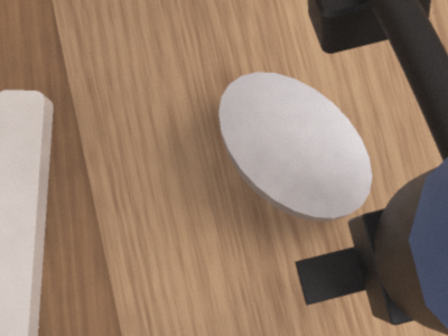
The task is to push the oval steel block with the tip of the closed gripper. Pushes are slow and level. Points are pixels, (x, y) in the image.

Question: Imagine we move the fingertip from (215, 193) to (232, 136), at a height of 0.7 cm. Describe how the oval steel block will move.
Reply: It slides, and turns clockwise by about 20° (seen from above).
